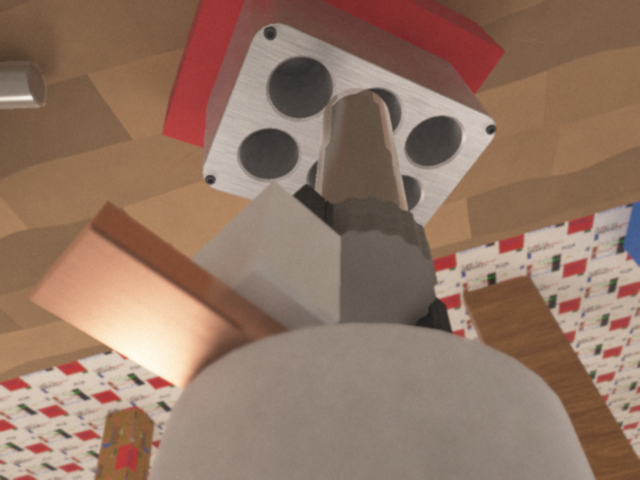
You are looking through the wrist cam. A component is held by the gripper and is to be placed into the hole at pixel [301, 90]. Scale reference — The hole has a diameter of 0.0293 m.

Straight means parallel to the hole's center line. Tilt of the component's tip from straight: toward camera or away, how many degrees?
Away, 10.5°
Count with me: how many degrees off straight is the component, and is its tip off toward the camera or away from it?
10.5 degrees, away from the camera.
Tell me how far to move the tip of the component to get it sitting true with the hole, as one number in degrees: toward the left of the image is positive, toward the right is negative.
7.3°
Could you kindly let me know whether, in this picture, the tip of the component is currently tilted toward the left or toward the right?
The tip is tilted toward the right.
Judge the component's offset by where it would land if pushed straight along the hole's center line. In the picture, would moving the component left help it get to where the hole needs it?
Yes
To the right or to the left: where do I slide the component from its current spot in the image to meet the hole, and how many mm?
To the left, 18.4 mm
